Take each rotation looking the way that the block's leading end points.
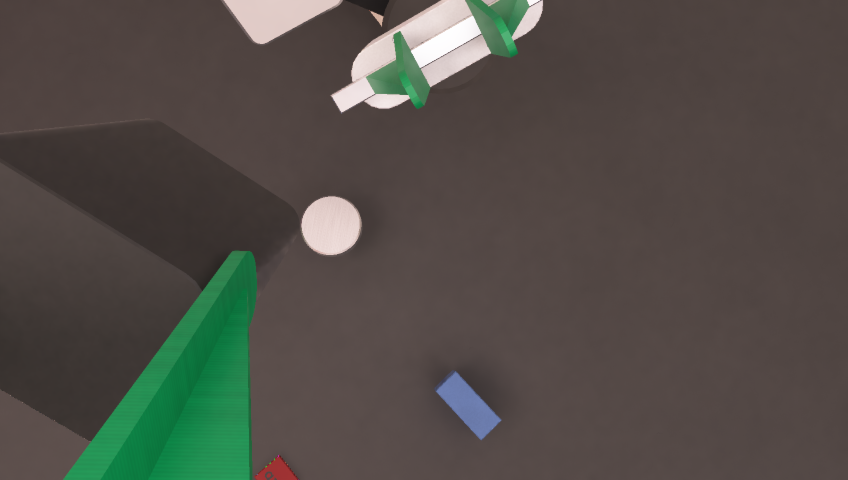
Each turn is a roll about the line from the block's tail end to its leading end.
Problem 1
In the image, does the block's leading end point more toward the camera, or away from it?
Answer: Away

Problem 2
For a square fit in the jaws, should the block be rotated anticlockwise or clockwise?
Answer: Anticlockwise
